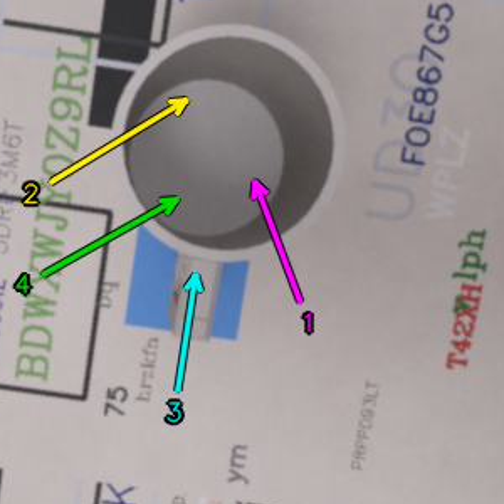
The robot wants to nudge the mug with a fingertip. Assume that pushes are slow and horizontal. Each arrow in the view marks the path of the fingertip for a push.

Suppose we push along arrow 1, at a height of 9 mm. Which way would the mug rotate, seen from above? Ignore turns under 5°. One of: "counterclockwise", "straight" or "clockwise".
counterclockwise
